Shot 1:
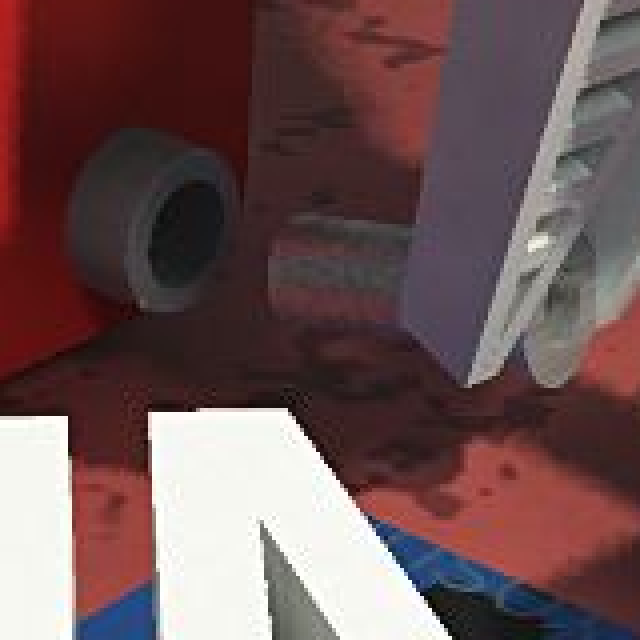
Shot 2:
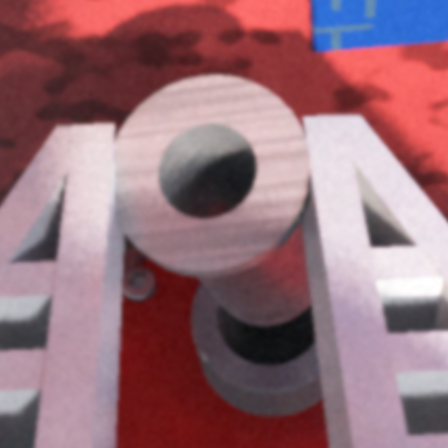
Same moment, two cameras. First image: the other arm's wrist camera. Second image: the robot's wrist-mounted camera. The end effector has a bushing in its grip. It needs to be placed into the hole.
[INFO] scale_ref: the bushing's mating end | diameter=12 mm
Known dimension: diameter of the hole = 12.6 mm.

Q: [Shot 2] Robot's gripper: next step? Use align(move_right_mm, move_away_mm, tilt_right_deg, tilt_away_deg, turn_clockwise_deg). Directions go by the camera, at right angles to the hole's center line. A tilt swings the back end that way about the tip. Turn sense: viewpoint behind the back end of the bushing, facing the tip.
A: align(-0.2, 1.2, 7, 9, 0)
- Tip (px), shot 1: (298,269)
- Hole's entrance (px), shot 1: (186,234)
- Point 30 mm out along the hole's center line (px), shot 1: (403,319)
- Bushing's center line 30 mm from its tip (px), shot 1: (549,306)
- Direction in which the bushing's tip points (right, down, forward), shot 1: [-0.82, -0.20, 0.53]
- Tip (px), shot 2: (266,269)
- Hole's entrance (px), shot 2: (269,315)
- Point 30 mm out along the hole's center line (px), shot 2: (256,199)
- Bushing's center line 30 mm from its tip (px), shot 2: (210,176)
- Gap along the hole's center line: 0.0160 m
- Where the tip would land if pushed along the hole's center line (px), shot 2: (272,324)
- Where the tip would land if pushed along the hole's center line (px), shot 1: (185,225)
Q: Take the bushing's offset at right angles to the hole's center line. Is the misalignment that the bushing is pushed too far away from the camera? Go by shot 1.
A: No
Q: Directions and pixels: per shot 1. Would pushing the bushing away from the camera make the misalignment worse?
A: No
